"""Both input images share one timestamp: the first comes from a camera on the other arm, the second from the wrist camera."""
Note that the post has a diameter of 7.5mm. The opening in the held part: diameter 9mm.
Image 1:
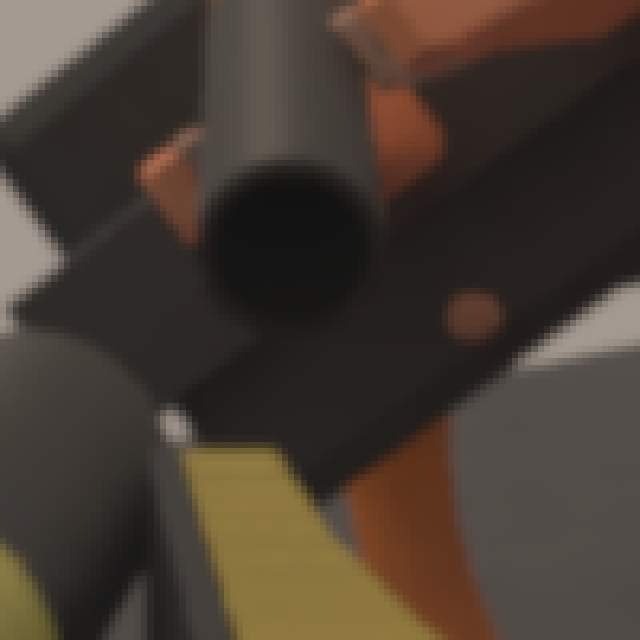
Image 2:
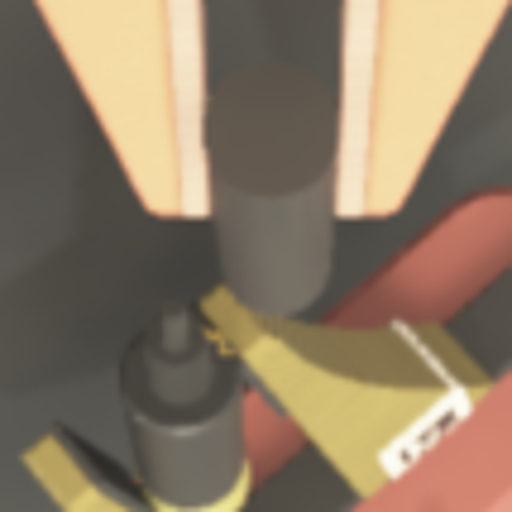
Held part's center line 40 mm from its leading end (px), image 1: [285, 60]
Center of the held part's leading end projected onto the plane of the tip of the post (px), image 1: [270, 281]
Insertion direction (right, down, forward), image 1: [-0.22, 0.13, -0.97]
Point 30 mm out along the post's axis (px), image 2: [156, 185]
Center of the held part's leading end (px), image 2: [275, 263]

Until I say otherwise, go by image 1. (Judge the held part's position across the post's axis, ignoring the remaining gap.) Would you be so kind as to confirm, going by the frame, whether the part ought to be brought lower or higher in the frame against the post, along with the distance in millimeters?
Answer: Lower, 6 mm

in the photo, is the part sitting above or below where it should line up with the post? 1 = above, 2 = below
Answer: 1
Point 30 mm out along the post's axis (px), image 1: [182, 273]
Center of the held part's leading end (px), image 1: [290, 249]
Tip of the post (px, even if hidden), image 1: [101, 379]
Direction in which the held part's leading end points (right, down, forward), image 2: [0.01, 0.24, 0.97]

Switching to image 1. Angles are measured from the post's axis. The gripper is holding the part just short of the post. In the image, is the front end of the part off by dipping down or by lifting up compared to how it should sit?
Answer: down
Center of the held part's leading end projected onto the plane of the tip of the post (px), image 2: [275, 298]
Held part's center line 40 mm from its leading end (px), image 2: [271, 153]

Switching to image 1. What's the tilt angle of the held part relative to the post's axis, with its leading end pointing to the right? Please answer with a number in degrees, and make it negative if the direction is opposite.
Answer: +7

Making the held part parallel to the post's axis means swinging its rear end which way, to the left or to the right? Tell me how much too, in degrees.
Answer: Right, 7 degrees
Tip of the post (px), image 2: [172, 309]
